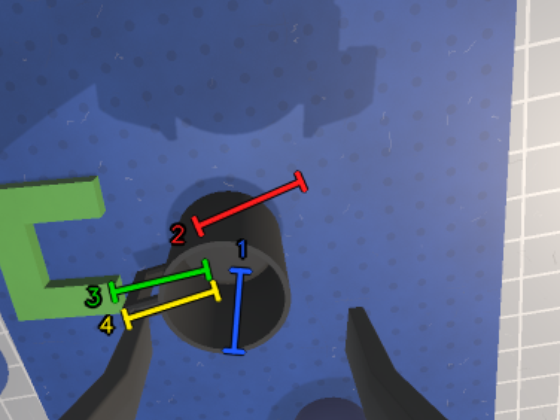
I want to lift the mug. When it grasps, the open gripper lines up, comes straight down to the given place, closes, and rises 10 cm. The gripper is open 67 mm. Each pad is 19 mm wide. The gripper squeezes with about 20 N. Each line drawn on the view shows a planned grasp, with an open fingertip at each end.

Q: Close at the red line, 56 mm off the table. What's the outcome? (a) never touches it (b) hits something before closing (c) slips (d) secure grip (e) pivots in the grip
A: b
